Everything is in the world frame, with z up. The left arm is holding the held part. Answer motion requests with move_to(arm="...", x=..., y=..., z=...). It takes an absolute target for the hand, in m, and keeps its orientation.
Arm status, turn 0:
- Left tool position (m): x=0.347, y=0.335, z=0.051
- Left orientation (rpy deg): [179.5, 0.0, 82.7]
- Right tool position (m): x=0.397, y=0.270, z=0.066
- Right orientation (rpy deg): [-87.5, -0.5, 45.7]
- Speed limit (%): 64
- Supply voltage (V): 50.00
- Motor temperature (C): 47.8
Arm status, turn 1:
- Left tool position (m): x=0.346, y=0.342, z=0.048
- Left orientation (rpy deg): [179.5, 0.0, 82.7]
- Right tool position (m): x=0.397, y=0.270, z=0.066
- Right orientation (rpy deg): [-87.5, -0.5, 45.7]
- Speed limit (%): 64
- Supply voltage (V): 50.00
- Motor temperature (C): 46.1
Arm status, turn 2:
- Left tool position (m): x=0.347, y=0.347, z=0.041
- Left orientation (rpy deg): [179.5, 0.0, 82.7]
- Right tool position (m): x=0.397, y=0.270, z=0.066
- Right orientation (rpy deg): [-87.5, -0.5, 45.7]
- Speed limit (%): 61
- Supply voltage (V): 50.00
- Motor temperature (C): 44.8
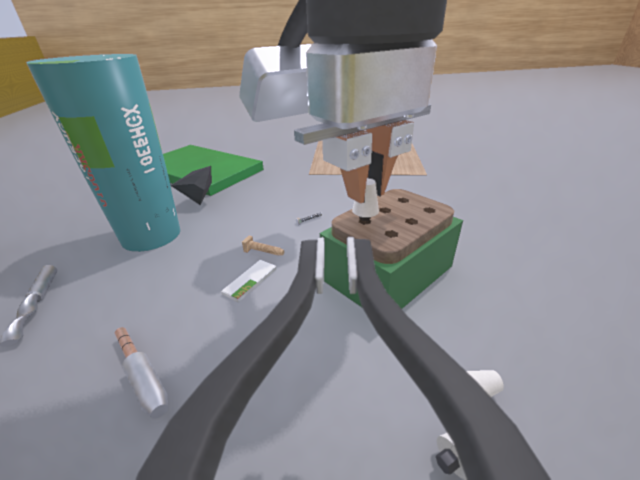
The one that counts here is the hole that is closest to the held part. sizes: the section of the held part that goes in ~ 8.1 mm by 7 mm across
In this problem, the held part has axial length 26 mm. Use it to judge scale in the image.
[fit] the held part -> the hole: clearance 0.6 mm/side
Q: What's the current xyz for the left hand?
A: x=0.347, y=0.347, z=0.041
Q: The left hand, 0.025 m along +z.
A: move_to(arm="left", x=0.347, y=0.347, z=0.066)
